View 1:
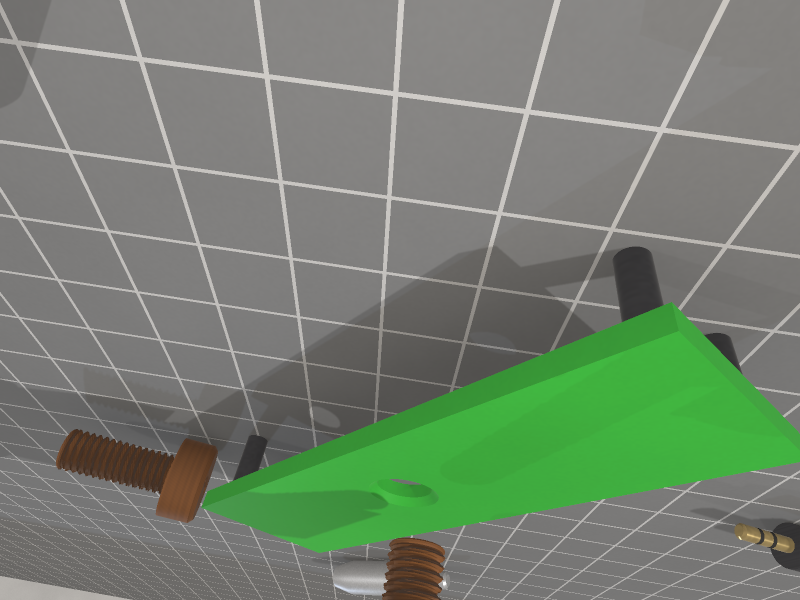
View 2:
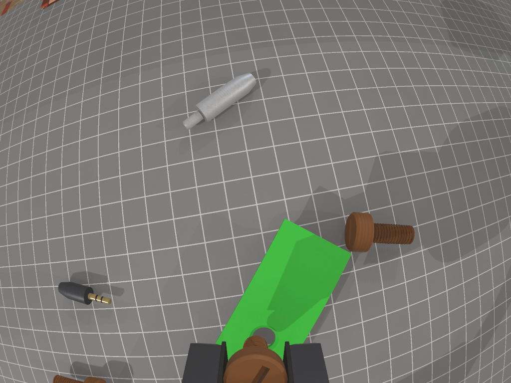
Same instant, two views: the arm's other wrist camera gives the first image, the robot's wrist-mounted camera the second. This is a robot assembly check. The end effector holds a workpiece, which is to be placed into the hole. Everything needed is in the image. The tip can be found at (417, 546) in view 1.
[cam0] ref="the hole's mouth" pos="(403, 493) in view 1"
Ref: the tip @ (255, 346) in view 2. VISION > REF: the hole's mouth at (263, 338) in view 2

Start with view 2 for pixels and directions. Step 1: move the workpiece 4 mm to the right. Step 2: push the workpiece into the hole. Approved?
Yes. It's already straight, so go ahead.
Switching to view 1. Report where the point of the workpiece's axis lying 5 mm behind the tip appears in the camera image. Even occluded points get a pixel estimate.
(413, 577)
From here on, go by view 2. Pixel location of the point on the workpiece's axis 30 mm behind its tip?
(255, 378)
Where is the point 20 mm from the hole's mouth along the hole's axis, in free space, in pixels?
(265, 356)
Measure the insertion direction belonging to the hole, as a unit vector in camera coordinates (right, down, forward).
[0.00, 0.18, 0.98]
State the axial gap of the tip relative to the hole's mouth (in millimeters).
8 mm
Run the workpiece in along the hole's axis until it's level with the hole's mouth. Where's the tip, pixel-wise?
(255, 339)
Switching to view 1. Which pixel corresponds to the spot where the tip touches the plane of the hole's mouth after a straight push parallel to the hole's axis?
(423, 497)
